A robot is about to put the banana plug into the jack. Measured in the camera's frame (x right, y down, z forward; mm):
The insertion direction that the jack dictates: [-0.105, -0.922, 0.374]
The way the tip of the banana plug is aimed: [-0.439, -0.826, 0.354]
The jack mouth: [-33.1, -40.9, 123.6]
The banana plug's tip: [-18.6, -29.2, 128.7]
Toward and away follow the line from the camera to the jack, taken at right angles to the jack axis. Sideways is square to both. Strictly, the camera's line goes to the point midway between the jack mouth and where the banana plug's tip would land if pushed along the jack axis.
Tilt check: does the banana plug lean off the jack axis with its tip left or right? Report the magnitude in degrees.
19.5° left

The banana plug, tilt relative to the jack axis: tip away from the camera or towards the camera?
away

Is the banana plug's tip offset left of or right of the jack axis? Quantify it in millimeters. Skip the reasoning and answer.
14.8 mm right

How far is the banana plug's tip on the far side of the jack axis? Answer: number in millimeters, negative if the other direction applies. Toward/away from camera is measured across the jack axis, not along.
6.7
